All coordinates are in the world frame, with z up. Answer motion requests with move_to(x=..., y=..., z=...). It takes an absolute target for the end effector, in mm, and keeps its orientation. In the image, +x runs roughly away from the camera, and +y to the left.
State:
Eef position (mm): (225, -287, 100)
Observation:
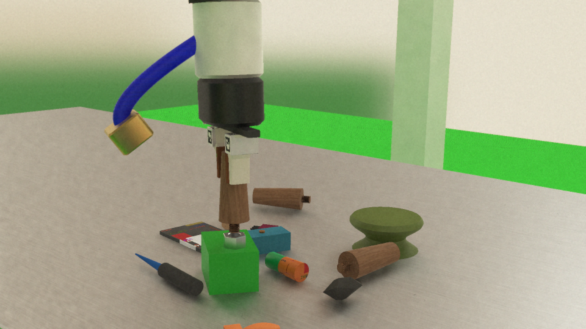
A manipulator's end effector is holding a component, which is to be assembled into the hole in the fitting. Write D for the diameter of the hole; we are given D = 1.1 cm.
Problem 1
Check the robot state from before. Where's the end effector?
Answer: (225, -287, 100)

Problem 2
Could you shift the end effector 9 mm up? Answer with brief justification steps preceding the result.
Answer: Now at (225, -287, 100)
Move by (0, 0, 9)
x: 225 + 0 = 225
y: -287 + 0 = -287
z: 100 + 9 = 109
=> move_to(x=225, y=-287, z=109)
